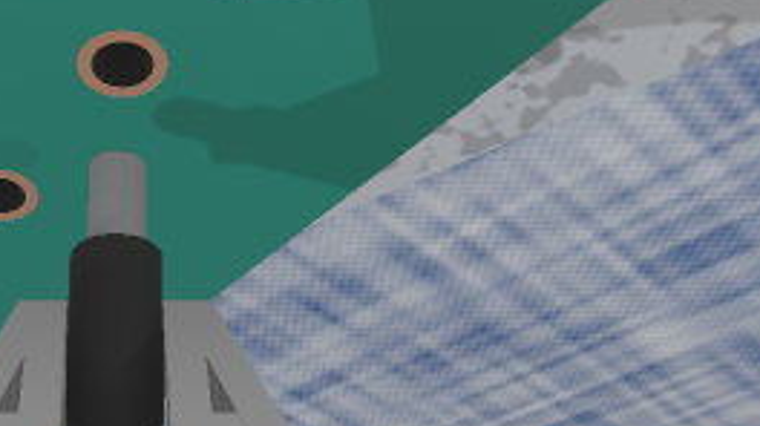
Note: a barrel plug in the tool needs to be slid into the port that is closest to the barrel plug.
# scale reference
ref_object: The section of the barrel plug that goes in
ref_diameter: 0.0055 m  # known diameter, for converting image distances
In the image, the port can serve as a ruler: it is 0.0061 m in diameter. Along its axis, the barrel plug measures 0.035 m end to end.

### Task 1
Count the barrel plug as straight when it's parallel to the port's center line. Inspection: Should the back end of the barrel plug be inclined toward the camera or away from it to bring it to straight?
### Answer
The back end should be inclined 5.3° toward the camera.

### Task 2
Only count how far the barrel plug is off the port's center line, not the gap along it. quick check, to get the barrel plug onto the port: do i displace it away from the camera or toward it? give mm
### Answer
toward the camera, 5.5 mm

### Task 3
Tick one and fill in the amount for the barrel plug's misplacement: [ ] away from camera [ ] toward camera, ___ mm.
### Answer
Away from camera, 5.5 mm

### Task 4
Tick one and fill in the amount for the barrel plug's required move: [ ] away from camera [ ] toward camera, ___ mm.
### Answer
Toward camera, 5.5 mm
